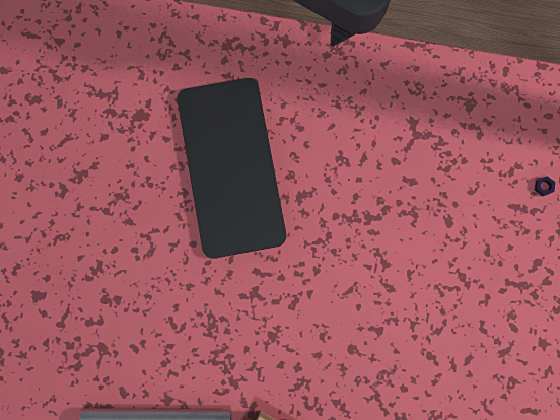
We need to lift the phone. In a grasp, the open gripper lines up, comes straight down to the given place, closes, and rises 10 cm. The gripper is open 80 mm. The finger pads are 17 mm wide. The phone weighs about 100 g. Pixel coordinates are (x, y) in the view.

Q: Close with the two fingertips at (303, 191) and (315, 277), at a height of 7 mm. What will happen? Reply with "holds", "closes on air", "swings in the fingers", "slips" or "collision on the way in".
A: closes on air
